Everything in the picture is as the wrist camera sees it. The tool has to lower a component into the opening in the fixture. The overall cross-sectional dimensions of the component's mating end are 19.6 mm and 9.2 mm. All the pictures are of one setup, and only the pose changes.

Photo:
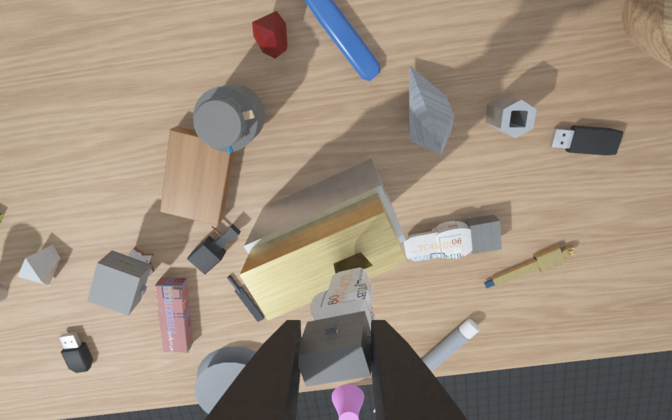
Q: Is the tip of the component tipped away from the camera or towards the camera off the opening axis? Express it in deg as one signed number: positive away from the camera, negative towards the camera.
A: 4
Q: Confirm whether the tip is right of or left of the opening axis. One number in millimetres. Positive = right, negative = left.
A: 0
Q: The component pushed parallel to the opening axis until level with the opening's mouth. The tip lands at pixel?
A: [350, 265]
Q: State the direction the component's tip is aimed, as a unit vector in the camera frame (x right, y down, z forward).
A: [0.13, -0.28, 0.95]

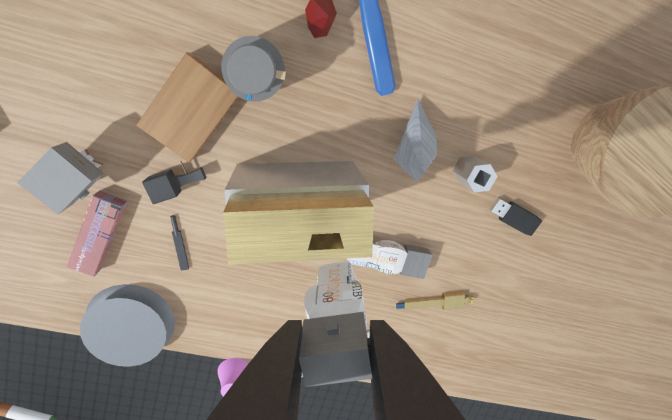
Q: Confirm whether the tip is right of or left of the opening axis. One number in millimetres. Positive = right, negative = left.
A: 2
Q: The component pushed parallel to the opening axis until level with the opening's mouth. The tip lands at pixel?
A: [329, 242]
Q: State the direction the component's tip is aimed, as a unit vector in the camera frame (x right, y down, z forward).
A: [0.00, -0.35, 0.94]

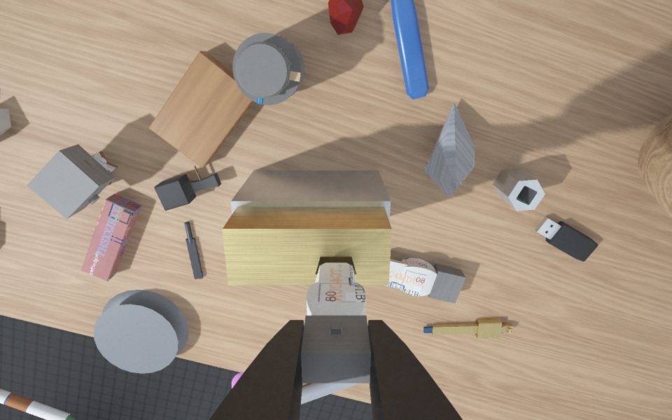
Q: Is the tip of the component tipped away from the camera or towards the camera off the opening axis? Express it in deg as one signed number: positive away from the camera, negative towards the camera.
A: 0
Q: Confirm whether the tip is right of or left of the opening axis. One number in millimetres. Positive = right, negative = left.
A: 0
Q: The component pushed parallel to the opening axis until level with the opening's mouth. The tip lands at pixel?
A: [335, 265]
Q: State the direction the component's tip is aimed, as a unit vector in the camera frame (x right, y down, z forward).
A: [0.00, -0.35, 0.94]

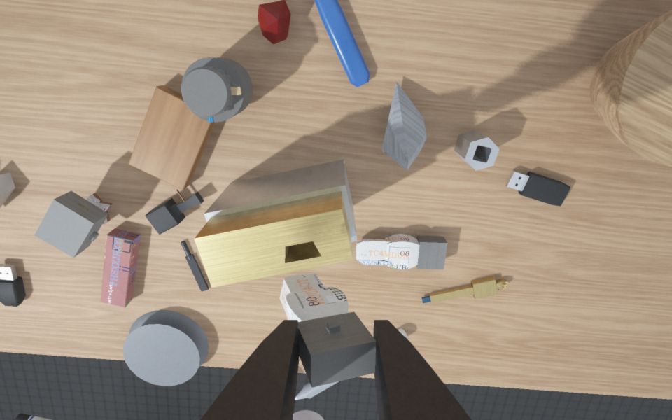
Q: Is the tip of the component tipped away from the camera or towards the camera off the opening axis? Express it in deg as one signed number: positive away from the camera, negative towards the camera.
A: 9
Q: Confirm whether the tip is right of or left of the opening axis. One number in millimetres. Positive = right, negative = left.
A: 1
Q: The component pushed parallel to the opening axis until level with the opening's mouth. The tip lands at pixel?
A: [301, 255]
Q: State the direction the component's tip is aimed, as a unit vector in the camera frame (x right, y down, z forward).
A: [-0.31, -0.24, 0.92]

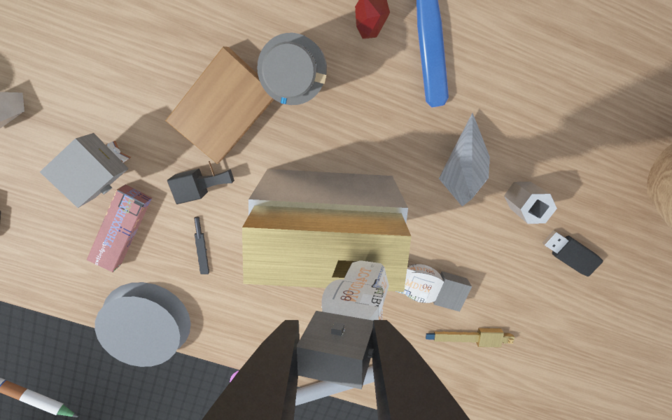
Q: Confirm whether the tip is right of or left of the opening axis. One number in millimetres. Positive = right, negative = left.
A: 8
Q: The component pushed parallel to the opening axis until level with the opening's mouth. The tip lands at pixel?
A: [369, 263]
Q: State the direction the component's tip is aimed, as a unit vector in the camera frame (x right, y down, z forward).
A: [0.28, -0.36, 0.89]

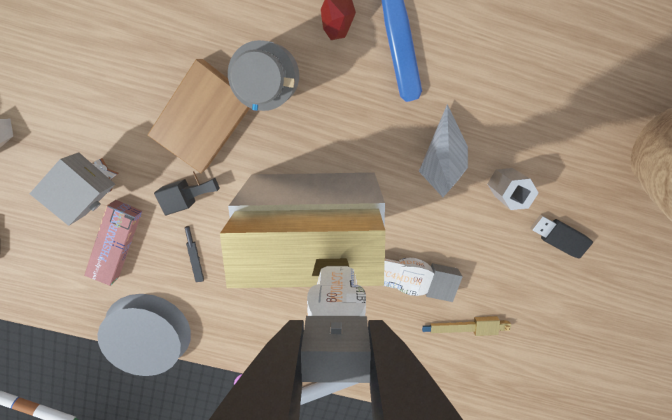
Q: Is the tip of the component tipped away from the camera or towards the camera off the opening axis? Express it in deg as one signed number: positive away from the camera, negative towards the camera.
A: 2
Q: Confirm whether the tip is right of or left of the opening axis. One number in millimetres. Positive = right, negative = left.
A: 3
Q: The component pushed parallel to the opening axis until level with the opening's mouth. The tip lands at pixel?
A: [337, 265]
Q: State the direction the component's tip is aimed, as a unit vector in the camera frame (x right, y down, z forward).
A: [0.01, -0.31, 0.95]

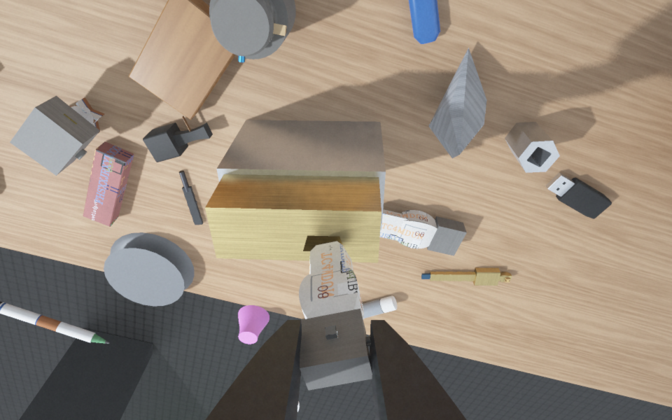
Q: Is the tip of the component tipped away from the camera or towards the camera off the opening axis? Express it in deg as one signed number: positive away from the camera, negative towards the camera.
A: 3
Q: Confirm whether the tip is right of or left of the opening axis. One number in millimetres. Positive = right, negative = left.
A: 2
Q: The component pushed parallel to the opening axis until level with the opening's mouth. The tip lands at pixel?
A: [328, 244]
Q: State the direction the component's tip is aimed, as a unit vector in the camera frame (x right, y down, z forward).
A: [-0.06, -0.53, 0.85]

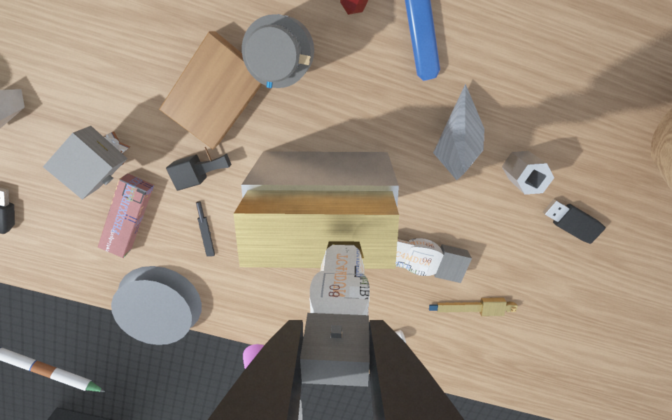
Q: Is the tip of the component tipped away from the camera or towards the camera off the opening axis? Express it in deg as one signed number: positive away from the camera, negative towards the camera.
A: -6
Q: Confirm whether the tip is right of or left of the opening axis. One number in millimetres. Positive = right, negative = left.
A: 0
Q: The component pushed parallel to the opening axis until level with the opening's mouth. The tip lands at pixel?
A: [343, 239]
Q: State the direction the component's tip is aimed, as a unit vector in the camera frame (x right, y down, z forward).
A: [0.06, -0.51, 0.86]
